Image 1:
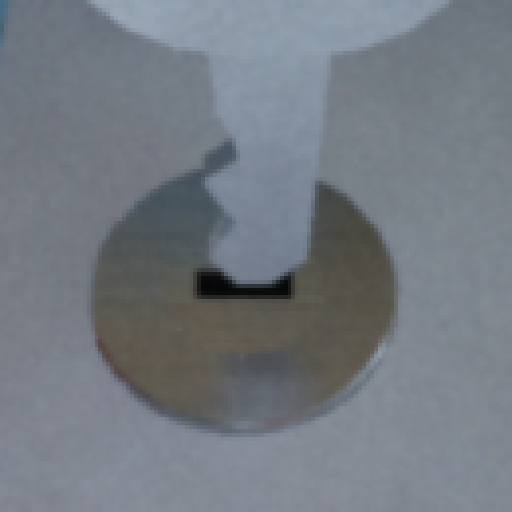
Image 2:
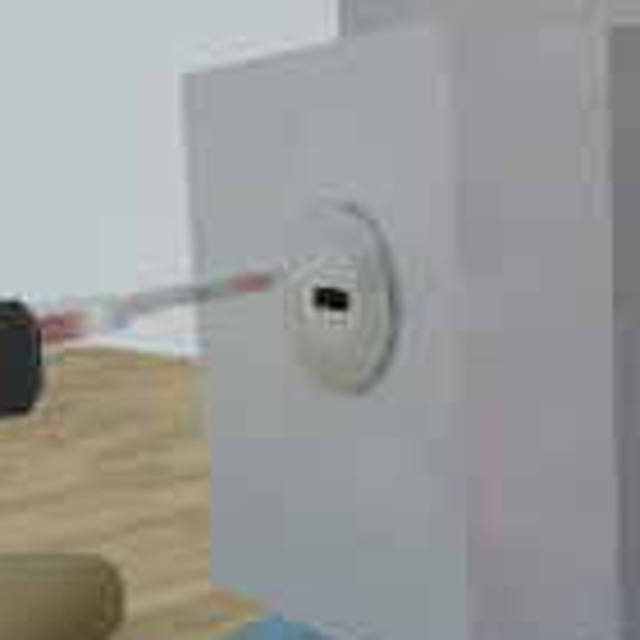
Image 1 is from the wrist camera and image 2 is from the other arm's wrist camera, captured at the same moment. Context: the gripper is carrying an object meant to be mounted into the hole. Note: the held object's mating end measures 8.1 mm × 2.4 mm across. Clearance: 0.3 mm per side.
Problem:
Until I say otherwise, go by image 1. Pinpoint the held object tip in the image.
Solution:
(253, 271)
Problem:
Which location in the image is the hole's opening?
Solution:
(243, 284)
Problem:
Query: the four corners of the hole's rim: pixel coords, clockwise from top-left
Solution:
(195, 270), (292, 270), (292, 299), (193, 299)
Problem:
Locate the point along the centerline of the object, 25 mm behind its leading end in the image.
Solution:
(265, 19)
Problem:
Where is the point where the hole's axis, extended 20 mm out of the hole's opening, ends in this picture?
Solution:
(236, 137)
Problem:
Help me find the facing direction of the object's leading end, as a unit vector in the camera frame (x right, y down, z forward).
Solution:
[-0.05, 0.55, 0.83]
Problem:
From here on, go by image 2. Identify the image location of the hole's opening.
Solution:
(331, 299)
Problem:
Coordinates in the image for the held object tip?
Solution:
(278, 277)
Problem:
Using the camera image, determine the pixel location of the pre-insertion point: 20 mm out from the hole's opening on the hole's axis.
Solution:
(204, 312)
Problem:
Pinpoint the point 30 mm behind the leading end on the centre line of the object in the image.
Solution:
(67, 317)
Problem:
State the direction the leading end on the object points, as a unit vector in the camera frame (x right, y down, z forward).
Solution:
[0.83, -0.20, 0.52]
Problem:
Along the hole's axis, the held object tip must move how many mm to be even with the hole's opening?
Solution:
7.8 mm
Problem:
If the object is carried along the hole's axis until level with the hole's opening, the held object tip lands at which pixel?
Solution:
(325, 272)
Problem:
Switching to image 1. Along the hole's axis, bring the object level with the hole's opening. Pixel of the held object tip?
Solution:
(254, 320)
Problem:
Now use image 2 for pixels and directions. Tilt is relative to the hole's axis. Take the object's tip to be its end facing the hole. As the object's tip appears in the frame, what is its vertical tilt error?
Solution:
Tip tilted up
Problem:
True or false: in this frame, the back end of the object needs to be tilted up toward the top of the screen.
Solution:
True
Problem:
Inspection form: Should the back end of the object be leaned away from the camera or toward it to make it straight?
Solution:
The back end should be leaned 3° toward the camera.
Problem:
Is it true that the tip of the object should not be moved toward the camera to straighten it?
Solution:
Yes
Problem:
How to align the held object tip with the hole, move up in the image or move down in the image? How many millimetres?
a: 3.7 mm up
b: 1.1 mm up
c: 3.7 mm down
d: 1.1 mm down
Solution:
c
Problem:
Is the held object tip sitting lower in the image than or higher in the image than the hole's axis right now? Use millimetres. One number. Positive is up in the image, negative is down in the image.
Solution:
+3.7
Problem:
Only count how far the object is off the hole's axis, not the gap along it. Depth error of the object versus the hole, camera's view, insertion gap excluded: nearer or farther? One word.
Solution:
farther
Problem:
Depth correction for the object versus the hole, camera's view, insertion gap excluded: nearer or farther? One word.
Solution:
nearer
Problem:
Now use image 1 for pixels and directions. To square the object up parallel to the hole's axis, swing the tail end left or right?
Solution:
Left
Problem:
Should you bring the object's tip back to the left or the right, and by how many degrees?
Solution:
The right, 3°
